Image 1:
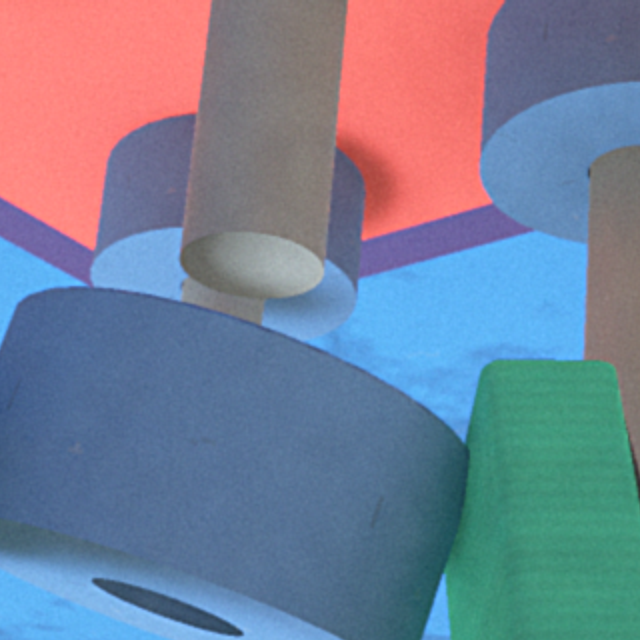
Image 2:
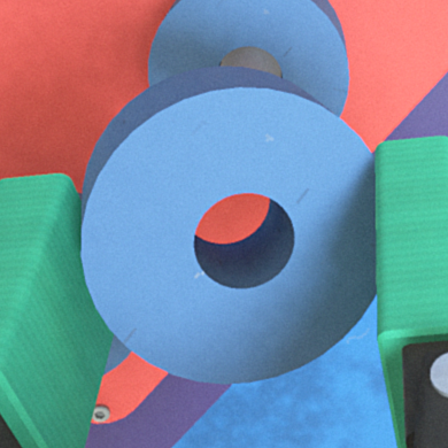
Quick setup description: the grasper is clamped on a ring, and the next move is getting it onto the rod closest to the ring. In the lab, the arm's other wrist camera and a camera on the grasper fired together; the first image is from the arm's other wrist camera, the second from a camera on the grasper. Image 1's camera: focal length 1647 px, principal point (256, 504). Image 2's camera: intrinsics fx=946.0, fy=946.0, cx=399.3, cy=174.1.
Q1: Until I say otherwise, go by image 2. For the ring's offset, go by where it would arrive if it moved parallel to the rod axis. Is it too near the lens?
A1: No
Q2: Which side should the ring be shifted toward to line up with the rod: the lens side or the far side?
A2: the lens side
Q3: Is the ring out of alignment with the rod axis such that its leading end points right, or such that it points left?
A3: left
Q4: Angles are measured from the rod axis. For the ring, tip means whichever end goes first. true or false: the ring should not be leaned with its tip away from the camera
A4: true
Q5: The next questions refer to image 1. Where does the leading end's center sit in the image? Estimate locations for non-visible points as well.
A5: (244, 397)
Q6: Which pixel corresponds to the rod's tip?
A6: (251, 266)
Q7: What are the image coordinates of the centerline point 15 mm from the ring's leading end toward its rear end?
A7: (173, 591)
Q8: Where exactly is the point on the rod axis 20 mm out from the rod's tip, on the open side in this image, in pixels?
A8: (224, 519)
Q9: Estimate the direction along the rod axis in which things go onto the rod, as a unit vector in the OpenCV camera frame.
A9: [0.09, -0.95, 0.31]
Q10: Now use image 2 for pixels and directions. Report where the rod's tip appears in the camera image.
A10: (233, 158)
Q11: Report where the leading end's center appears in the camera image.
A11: (225, 201)
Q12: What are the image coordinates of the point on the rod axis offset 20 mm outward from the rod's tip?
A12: (221, 220)
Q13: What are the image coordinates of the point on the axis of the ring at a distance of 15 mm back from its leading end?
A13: (243, 238)
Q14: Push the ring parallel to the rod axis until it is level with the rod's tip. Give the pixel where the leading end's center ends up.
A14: (231, 168)
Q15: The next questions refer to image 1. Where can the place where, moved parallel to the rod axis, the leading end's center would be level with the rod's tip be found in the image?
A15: (258, 258)
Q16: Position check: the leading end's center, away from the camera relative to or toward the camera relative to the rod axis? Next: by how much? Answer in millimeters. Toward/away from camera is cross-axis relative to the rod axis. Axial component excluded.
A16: toward, 1.5 mm
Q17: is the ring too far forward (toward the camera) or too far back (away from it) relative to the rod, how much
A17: too far forward, 1.5 mm
